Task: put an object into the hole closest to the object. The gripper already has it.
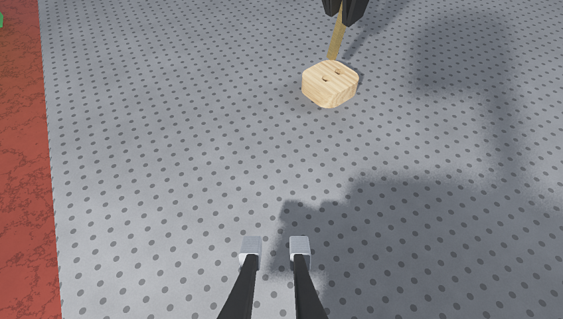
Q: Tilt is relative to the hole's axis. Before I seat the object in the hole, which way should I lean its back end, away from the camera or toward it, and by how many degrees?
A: Away from the camera, by 8 degrees.
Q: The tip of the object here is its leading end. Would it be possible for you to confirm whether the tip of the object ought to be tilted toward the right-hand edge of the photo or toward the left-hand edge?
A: It ought to be tilted toward the right-hand edge.
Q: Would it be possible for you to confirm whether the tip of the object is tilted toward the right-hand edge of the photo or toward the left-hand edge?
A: It is tilted toward the left-hand edge.
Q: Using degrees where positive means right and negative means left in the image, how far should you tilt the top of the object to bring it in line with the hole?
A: -7°
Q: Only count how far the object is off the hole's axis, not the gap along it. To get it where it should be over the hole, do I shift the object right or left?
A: left
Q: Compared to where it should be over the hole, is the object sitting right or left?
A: right
